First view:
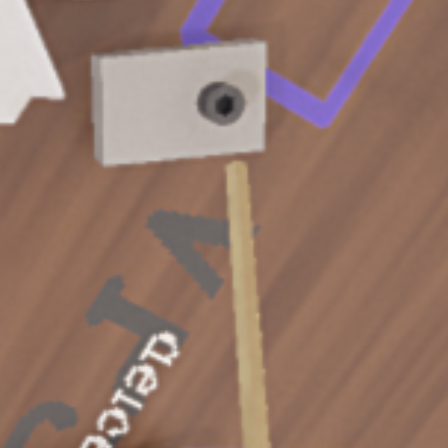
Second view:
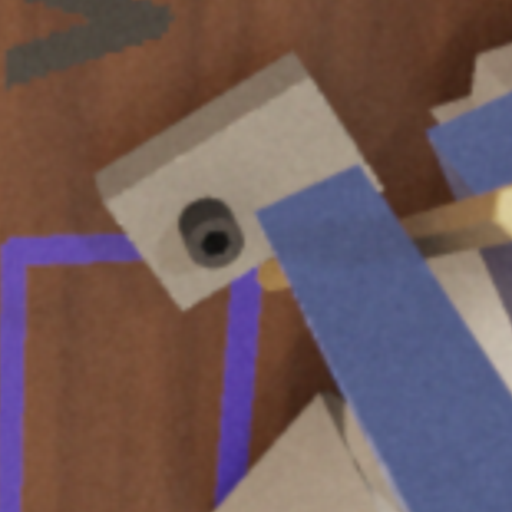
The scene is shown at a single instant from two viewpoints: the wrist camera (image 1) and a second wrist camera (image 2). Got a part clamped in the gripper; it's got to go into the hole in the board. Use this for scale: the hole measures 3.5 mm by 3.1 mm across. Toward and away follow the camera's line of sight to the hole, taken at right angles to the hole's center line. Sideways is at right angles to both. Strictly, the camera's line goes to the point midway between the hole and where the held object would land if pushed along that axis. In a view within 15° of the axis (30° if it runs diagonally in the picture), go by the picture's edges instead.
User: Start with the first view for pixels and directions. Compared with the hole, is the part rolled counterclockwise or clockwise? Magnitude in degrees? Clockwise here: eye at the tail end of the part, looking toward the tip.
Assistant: Can't tell exactly from this view: somewhere between 3.0° counterclockwise and 33.0° counterclockwise. I'd look again from closer, or from another side.
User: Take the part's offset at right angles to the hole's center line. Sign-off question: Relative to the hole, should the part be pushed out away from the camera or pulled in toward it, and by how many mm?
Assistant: Out away from the camera, 1.1 mm
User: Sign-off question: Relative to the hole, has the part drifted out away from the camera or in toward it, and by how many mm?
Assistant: In toward the camera, 1.1 mm
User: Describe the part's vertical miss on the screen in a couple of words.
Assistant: Too far down
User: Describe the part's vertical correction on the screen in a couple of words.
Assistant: Move it up
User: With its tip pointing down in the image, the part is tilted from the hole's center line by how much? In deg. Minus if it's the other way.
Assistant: -34.0
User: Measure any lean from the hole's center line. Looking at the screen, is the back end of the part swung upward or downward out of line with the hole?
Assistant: downward
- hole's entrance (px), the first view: (225, 105)
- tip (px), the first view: (236, 167)
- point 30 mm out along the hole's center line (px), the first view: (299, 136)
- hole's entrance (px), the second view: (215, 244)
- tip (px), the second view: (271, 275)
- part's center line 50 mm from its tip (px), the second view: (380, 246)
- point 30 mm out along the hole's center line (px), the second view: (289, 402)
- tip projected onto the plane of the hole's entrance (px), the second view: (225, 184)
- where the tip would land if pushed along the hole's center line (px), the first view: (196, 144)
